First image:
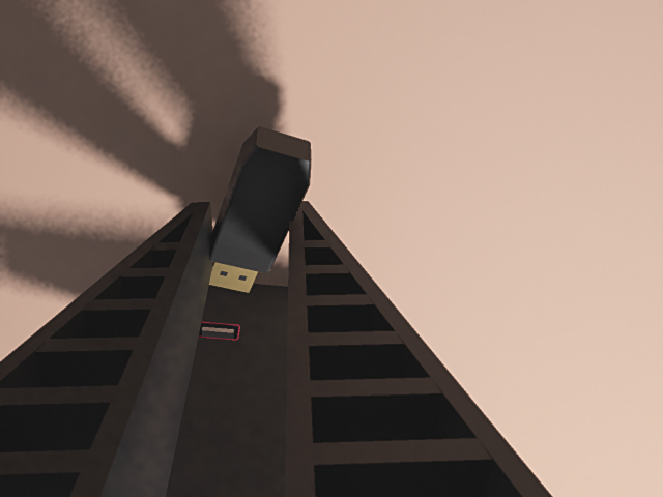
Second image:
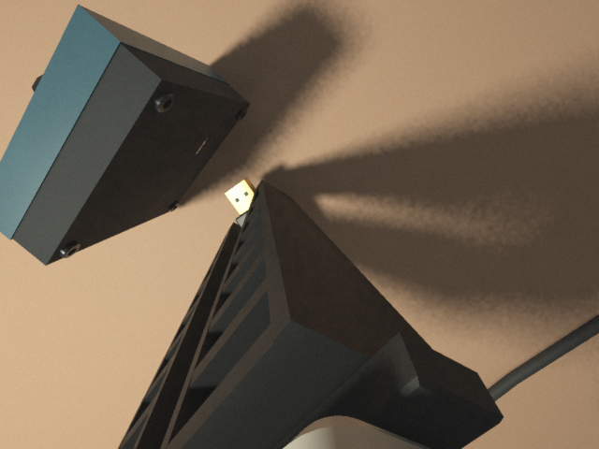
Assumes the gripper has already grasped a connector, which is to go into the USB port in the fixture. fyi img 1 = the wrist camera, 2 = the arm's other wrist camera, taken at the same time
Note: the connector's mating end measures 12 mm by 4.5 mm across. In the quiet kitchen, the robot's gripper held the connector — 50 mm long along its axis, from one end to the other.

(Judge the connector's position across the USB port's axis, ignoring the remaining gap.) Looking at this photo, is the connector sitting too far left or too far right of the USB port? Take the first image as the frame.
It's sitting too far right.

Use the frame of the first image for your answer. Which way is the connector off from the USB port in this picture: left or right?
right

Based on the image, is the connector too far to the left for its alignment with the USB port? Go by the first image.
No

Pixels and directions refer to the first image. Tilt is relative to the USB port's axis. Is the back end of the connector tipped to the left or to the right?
right

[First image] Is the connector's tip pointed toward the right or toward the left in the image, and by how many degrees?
Toward the left, 15°

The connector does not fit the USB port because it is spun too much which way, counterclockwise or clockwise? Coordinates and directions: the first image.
counterclockwise

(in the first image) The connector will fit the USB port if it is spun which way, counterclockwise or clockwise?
clockwise

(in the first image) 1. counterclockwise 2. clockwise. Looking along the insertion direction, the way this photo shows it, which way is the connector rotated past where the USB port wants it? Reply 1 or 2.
1
